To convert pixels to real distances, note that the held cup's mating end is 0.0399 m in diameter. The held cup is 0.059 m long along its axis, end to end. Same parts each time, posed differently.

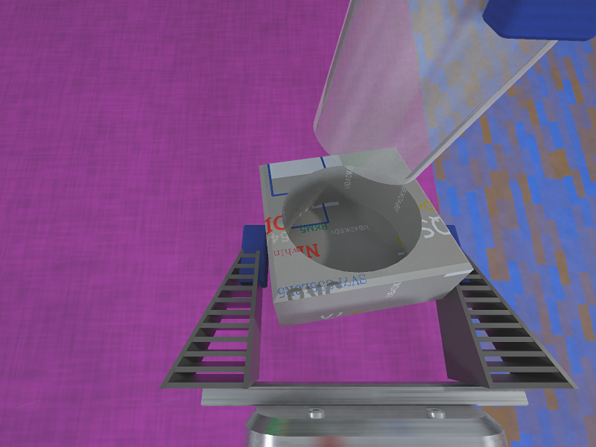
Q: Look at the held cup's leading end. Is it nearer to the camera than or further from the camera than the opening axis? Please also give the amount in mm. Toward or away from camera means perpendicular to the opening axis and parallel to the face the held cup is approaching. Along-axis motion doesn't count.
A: Further, 13 mm
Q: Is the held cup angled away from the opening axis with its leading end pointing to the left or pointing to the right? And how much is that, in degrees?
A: Left, 18.7°
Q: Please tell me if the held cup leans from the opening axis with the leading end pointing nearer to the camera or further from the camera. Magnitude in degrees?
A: Nearer, 7.4°
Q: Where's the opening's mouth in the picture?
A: (349, 210)
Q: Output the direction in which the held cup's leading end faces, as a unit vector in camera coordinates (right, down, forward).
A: [-0.31, 0.61, 0.73]

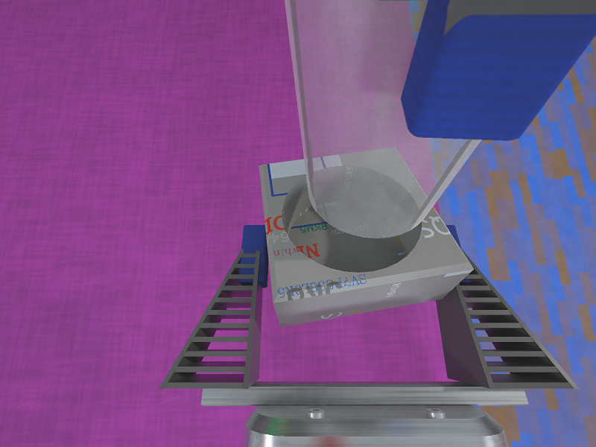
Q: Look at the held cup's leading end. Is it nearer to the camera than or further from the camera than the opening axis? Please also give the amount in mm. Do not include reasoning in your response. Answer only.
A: Nearer, 1 mm
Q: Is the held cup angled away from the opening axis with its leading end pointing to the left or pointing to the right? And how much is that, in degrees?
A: 0.0°
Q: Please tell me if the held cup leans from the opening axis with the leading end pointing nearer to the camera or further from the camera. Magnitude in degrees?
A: Nearer, 0.1°
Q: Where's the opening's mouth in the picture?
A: (349, 210)
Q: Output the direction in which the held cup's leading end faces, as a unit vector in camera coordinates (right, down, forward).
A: [0.04, 0.61, 0.79]

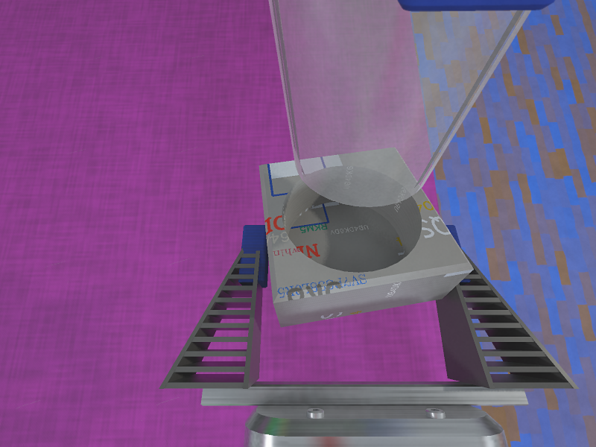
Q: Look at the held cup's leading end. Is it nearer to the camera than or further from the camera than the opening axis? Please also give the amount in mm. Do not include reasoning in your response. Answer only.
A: 0 mm
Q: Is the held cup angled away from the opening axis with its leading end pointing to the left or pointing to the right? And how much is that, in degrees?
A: 0.0°
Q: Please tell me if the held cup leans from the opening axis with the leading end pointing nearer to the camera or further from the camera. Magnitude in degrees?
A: 0.0°
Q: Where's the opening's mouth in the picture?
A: (349, 210)
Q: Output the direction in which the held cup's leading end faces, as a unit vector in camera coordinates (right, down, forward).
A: [0.04, 0.61, 0.79]

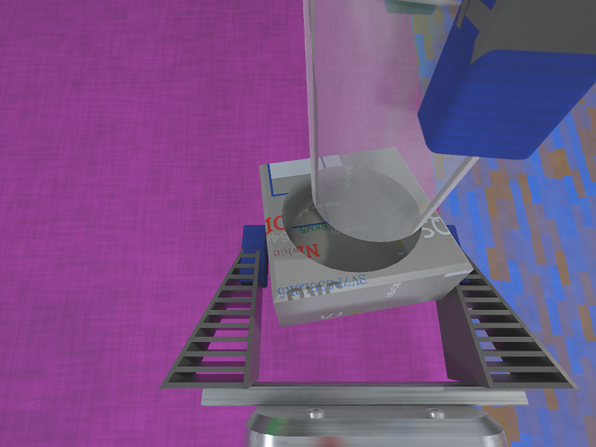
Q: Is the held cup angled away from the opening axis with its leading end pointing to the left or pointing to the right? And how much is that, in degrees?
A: Left, 2.5°
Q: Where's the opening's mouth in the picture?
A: (349, 210)
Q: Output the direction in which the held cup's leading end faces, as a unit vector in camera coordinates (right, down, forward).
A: [-0.01, 0.61, 0.80]
